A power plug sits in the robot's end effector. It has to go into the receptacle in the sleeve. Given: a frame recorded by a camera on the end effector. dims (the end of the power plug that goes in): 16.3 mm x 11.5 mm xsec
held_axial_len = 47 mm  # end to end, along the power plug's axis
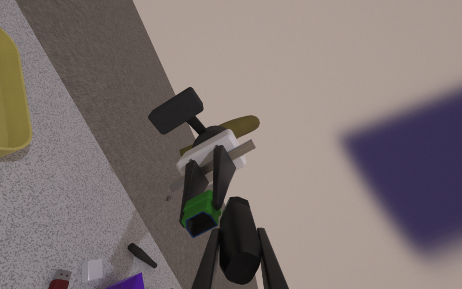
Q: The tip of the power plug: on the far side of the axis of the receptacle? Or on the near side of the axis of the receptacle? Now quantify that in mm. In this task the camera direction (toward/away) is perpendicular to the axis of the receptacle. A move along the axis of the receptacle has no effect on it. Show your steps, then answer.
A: Tip at [234, 207], receptacle at [199, 223]
Gap along the axis ≈ 0.6 mm
Pushed straight in, it lands at [234, 207]
Its miss has a component of 18.4 px to the near side
Scale that way ≈ 1.4 px/mm
Offset = 18.4 / 1.4 = 13.1 mm
So: 13.1 mm to the near side
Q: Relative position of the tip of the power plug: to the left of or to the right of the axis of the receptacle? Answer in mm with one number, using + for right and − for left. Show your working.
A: Tip at [234, 207], receptacle at [199, 223]
Gap along the axis ≈ 0.6 mm
Pushed straight in, it lands at [234, 207]
Its miss has a component of 32.9 px right
Scale that way ≈ 1.58 px/mm
Offset = 32.9 / 1.58 = 20.8 mm
So: 20.8
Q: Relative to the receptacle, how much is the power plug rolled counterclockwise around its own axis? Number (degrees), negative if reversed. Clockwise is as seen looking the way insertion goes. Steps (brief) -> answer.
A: Across its tip, its midline runs from [225, 204] to [242, 211]
Matched to the receptacle, that would run from [229, 200] to [238, 215]
So it's rolled about 36° counterclockwise
So: 36
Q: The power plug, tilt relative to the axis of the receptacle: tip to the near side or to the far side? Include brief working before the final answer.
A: If it were straight, the power plug would be seen about 31° from end-on
It's seen about 29° from end-on
Its rear end leans 31 - 29 = 2° to the near side, so its tip points to the far side
So: Far side
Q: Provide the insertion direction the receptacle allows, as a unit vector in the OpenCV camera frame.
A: [-0.04, -0.23, 0.97]
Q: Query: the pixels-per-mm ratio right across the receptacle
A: 1.6
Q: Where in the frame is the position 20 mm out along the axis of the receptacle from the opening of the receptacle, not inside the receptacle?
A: [194, 246]
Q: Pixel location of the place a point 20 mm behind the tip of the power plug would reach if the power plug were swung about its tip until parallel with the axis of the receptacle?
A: [235, 228]
